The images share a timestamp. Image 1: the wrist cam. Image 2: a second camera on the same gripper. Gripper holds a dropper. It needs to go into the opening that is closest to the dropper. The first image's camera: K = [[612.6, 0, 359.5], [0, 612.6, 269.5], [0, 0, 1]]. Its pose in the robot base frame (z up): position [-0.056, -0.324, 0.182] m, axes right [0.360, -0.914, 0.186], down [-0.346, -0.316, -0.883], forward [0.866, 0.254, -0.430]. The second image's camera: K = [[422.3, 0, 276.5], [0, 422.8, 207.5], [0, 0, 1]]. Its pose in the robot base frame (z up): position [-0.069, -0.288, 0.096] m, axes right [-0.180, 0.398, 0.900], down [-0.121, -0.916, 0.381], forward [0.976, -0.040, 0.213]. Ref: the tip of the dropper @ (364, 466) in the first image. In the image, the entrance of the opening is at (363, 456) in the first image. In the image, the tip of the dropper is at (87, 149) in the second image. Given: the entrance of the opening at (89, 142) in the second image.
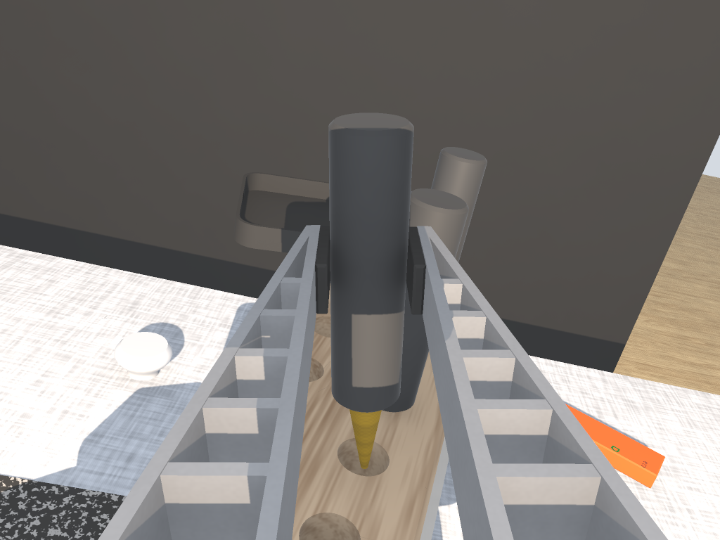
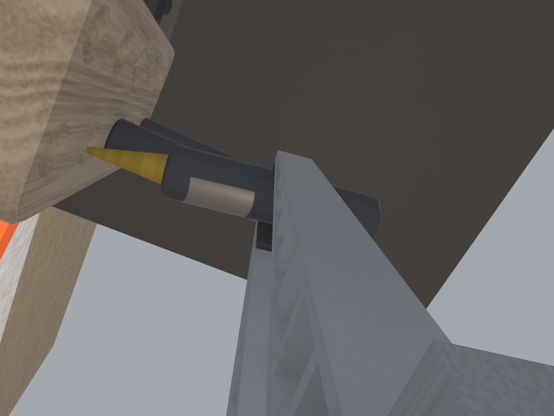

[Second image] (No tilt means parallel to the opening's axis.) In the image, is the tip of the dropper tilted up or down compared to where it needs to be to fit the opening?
down
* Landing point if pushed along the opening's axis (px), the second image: (82, 147)
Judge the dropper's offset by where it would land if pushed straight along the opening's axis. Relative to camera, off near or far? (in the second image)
Near
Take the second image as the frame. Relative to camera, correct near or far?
Far
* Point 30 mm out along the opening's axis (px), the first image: (385, 369)
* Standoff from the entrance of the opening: 1 mm
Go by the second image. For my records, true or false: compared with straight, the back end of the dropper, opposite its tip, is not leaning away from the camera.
True
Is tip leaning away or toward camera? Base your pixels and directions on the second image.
away
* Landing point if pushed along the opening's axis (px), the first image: (363, 470)
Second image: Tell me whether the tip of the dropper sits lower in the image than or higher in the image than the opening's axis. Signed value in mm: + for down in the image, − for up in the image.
2
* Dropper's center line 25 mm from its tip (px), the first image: (365, 392)
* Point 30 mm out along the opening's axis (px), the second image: (178, 180)
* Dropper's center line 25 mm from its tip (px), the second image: (168, 170)
